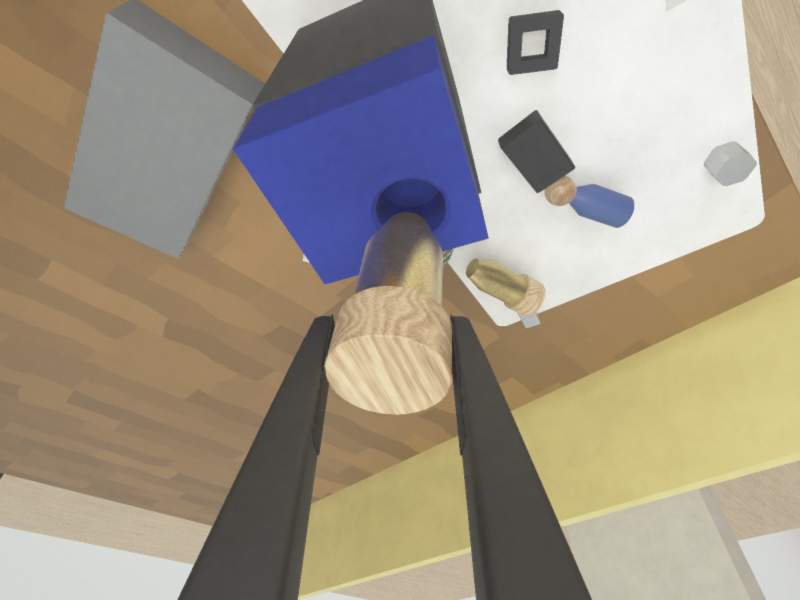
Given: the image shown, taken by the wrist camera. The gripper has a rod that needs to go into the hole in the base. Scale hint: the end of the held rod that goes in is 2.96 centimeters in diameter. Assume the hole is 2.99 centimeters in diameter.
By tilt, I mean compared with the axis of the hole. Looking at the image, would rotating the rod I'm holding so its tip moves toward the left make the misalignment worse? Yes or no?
No
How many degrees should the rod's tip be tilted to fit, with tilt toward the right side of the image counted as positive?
-5°
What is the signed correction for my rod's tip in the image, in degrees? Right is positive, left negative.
-5°
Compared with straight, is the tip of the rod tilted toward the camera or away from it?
The tip is tilted 3° away from the camera.
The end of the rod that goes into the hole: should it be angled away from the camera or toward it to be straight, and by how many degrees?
Toward the camera, 3°
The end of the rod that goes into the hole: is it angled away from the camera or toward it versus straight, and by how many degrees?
Away from the camera, 3°
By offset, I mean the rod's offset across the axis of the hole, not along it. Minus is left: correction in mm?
1.8 mm
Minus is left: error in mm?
-1.8 mm
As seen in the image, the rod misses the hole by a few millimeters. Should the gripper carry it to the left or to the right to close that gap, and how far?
To the right, 1.8 mm
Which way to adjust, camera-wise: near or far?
Near.
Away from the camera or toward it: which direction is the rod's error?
Away from the camera.
